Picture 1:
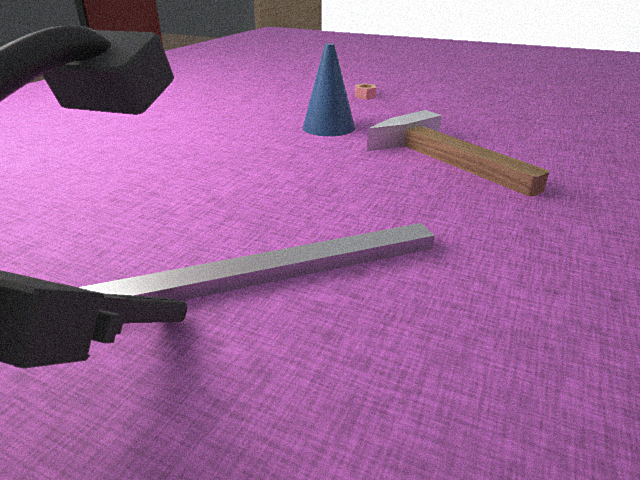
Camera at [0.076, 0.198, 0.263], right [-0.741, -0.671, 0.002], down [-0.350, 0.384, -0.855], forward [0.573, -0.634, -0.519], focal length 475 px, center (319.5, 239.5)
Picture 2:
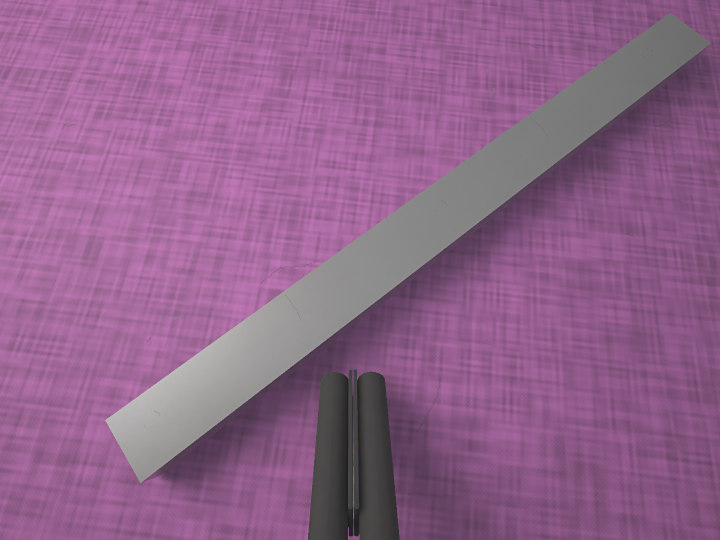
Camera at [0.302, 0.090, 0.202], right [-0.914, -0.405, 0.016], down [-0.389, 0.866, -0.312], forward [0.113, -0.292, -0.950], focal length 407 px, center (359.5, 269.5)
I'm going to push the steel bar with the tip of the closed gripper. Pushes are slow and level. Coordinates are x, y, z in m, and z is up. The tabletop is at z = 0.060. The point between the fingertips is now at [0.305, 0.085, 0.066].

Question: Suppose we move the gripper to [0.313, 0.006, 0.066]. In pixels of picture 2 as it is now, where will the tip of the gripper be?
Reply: [419, 180]

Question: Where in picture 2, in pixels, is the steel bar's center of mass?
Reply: [455, 207]

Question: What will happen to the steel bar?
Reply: It slides, and turns clockwise by about 15° (seen from above).

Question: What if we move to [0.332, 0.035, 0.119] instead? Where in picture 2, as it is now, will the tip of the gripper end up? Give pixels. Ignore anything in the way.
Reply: [337, 130]

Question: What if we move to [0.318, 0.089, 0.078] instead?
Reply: [308, 376]
